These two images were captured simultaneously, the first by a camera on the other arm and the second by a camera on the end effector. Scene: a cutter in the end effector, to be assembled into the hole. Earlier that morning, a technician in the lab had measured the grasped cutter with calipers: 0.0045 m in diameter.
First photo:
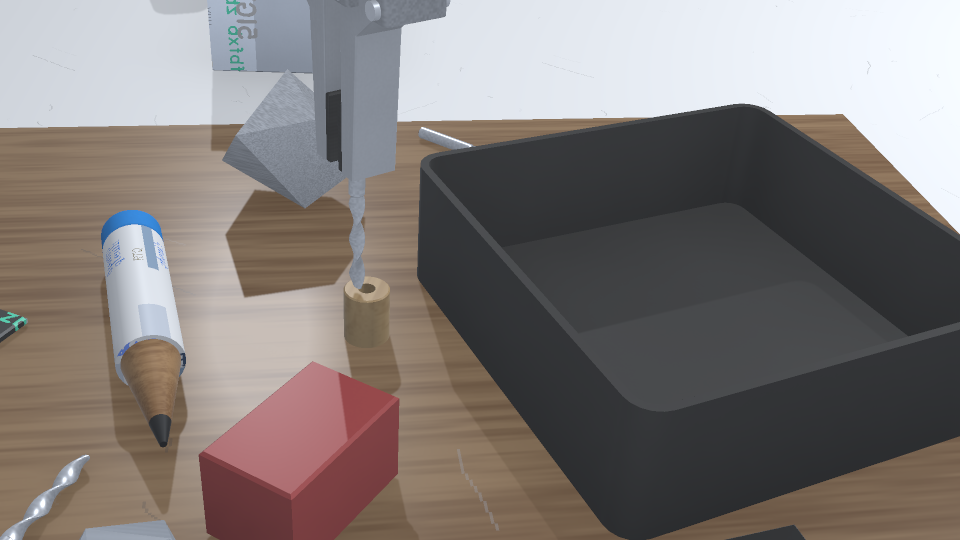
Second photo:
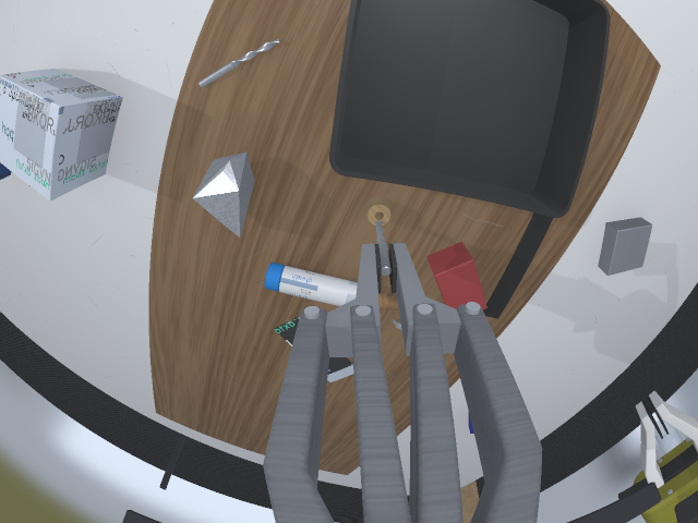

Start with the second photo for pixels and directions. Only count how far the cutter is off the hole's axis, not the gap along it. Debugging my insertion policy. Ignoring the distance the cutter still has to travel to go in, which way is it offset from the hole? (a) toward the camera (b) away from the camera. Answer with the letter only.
b
